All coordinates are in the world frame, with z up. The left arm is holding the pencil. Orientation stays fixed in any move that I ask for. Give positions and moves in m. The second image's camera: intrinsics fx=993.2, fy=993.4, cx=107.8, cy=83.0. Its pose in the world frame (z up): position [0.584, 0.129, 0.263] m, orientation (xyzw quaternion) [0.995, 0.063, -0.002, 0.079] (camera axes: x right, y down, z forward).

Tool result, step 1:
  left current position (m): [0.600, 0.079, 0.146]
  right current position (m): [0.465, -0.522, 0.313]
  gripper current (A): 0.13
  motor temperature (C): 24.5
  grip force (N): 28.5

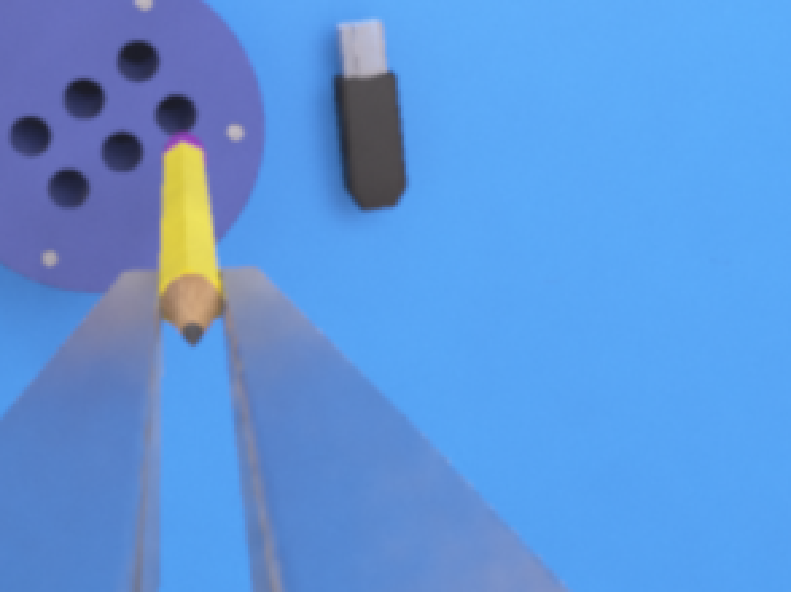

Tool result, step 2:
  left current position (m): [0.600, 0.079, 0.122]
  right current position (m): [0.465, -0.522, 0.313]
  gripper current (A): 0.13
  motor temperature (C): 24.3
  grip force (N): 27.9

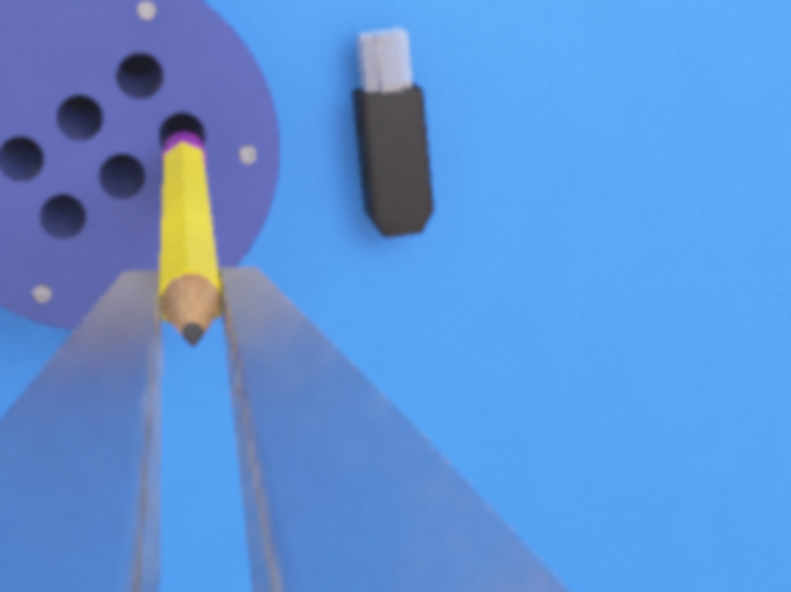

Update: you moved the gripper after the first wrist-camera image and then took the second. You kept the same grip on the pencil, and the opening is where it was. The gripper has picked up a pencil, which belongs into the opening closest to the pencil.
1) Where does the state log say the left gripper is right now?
[0.600, 0.079, 0.122]
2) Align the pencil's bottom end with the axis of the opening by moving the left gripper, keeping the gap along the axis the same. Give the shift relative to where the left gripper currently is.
[-0.001, 0.003, 0.000]
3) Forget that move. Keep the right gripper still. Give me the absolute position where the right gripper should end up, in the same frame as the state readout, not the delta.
[0.465, -0.522, 0.313]
